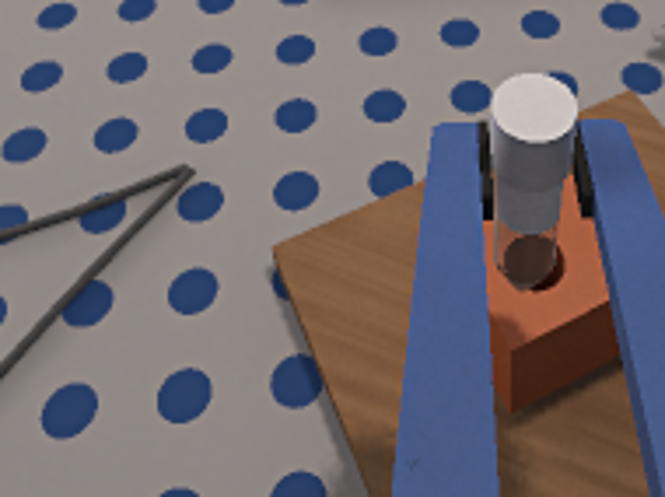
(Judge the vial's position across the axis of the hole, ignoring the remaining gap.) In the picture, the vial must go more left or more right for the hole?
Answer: More right
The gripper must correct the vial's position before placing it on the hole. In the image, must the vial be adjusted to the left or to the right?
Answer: To the right
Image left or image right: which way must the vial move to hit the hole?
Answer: Image right
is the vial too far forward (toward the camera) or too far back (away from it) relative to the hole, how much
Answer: too far forward, 9.9 mm
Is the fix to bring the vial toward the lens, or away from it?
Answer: Away from the lens, 9.9 mm.
